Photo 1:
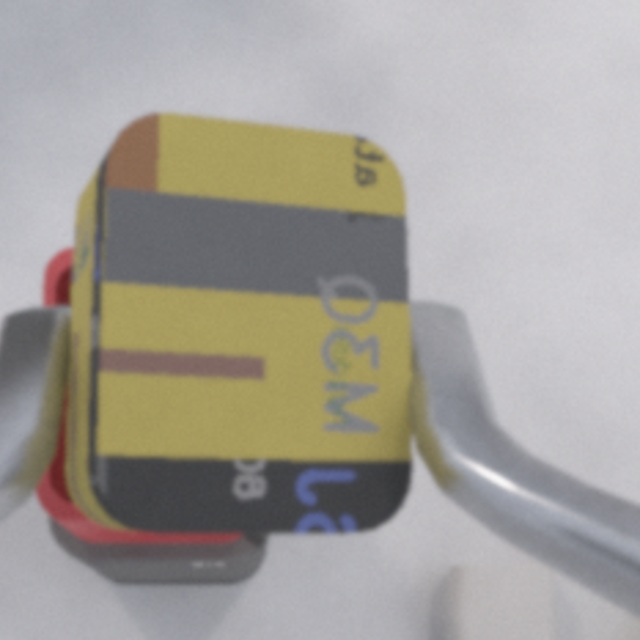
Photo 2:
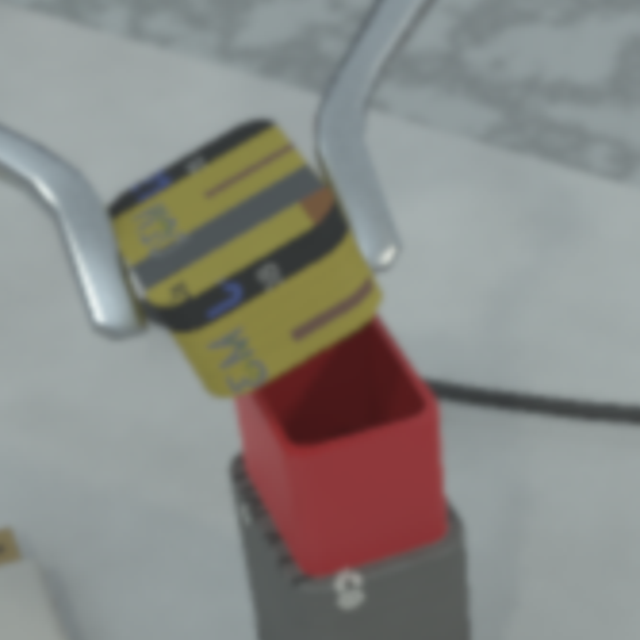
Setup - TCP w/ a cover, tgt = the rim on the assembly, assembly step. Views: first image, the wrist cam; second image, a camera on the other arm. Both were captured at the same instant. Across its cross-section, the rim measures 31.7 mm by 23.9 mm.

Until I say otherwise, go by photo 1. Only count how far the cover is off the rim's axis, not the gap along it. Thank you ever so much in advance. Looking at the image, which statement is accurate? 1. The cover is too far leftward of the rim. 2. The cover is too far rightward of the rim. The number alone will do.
2
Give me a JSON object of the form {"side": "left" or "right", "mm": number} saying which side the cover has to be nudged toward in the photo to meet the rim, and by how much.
{"side": "left", "mm": 7.4}
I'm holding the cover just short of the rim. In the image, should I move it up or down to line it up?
up
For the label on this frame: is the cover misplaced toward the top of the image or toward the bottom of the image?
Bottom
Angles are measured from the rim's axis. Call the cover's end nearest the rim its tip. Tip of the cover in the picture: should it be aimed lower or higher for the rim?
lower
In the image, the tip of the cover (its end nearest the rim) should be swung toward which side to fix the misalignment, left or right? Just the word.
right
